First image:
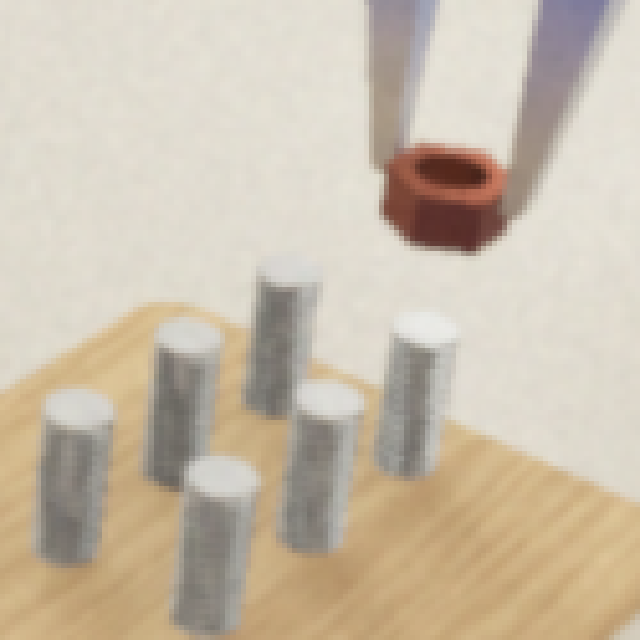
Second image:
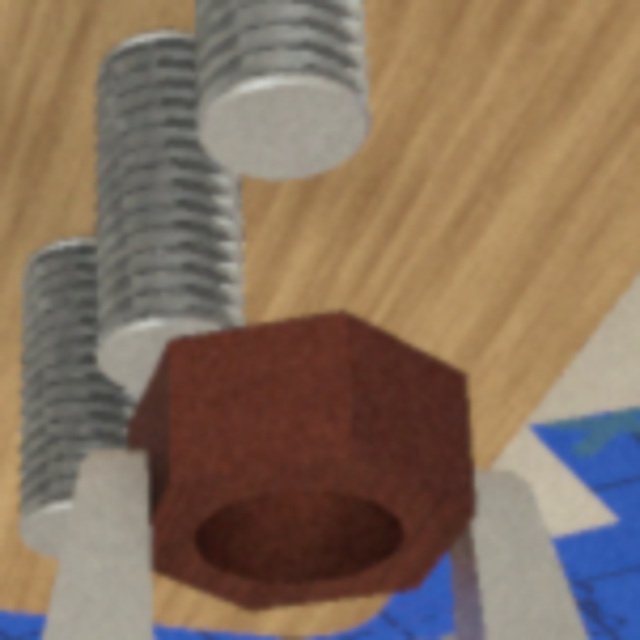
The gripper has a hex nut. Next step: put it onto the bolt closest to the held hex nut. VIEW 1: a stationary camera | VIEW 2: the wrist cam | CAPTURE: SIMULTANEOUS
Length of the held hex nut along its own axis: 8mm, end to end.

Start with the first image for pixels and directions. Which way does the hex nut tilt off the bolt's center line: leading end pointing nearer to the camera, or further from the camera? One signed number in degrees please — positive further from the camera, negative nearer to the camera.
0

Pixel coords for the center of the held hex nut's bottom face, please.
(443, 225)

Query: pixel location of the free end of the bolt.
(425, 328)

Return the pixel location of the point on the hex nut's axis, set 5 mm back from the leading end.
(448, 193)

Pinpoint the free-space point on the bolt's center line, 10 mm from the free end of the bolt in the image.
(436, 267)

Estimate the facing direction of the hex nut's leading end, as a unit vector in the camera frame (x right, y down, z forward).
[-0.12, 0.86, 0.49]

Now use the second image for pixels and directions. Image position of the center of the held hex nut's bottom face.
(293, 395)

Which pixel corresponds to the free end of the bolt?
(283, 133)

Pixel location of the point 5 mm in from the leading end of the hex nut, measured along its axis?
(296, 478)

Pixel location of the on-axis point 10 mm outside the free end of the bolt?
(289, 286)

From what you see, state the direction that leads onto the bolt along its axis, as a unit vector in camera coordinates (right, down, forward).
[0.01, -0.90, 0.43]

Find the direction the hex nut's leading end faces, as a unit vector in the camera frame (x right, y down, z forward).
[0.01, -0.90, 0.43]

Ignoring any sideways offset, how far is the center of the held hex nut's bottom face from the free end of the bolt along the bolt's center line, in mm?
17 mm

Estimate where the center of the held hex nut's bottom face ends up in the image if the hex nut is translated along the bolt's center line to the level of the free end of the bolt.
(283, 133)

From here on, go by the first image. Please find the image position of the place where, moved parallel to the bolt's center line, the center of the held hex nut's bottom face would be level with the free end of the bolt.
(425, 328)

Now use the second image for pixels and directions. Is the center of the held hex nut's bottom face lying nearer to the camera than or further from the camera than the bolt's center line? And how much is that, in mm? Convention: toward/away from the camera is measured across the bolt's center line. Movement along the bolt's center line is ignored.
0 mm

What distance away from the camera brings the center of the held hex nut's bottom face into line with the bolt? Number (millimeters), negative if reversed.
0
